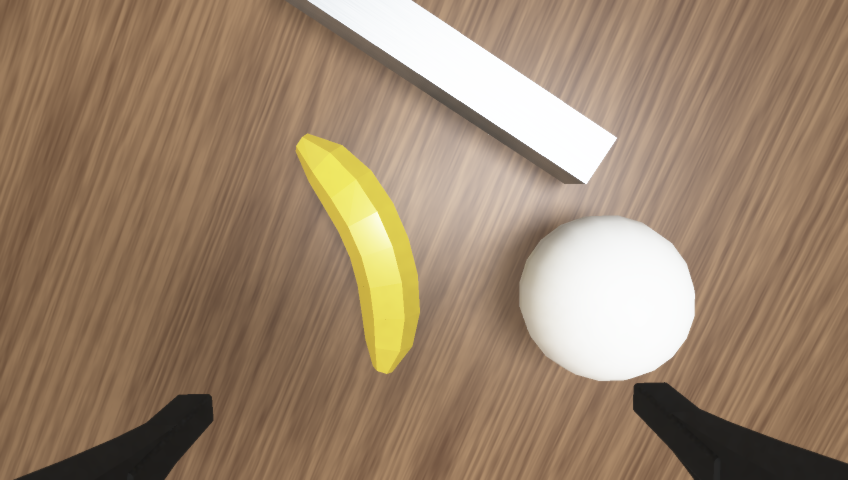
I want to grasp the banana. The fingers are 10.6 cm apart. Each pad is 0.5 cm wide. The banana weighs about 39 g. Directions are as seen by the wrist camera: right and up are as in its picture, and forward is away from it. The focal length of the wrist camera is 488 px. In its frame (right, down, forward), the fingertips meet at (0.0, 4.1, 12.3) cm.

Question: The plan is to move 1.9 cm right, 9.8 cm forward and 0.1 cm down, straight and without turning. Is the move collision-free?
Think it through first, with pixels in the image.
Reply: Path of the gripper's tip: (423, 402) to (464, 332)
Height above the table: 10.7 cm to 1.0 cm
After 4.5 cm, a finger hits the ball at (625, 347).
Answer: No
